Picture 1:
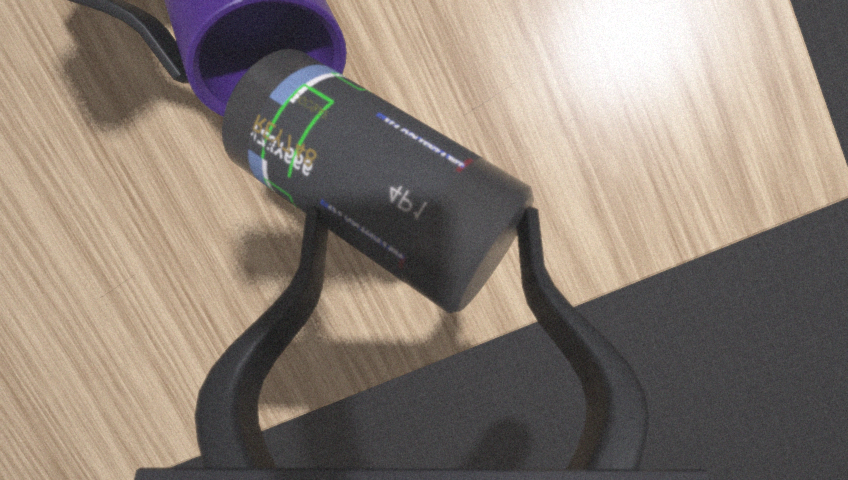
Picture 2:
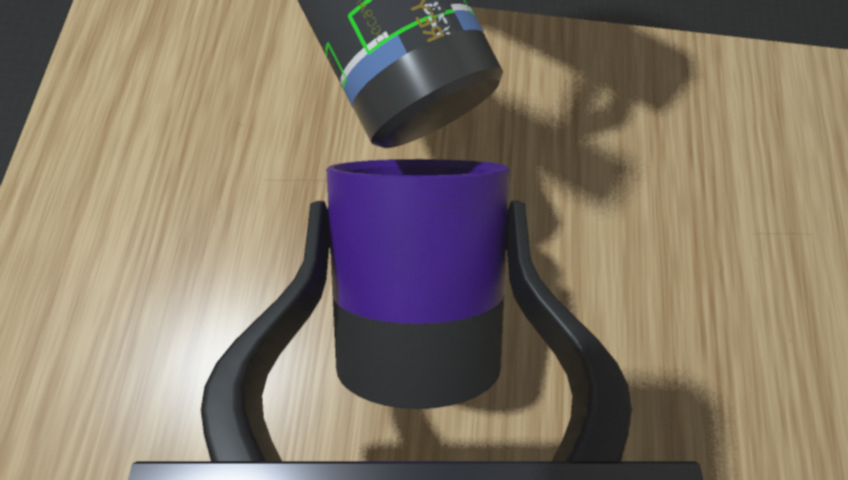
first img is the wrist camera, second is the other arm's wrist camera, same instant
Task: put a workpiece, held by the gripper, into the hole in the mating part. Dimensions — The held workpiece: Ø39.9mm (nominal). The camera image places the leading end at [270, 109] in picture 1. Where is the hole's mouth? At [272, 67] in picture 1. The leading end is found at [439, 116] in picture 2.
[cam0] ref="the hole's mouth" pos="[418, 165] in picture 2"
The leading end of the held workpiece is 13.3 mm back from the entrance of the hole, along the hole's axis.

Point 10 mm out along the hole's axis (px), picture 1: [281, 89]
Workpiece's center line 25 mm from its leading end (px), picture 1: [332, 149]
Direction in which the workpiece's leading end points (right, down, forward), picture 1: [-0.81, -0.54, 0.25]
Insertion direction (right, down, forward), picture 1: [-0.40, -0.82, 0.41]
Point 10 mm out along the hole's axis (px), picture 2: [417, 128]
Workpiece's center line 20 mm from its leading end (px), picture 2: [405, 49]
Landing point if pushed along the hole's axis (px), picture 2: [439, 165]
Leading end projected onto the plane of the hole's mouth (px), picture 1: [259, 79]
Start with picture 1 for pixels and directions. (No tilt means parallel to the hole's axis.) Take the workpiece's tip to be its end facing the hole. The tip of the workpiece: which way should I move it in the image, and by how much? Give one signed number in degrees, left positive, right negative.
-30°
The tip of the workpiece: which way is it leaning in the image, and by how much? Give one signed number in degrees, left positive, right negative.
30°
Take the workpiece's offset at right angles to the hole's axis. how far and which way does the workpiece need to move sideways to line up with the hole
5 mm right
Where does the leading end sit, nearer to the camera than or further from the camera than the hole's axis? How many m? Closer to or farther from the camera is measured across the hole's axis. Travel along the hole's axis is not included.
0.003 m further
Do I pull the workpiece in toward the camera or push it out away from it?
Pull it in toward the camera, 3 mm.
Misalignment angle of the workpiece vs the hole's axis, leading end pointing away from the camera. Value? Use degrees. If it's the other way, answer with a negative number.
-1
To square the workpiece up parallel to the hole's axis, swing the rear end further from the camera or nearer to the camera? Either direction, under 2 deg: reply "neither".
neither
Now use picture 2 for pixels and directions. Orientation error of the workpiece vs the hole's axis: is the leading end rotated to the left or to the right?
Right
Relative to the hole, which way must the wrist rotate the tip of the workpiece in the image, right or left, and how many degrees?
Left, 27 degrees
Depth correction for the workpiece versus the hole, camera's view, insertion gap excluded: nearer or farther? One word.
nearer
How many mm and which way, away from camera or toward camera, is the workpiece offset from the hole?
1 mm away from the camera.
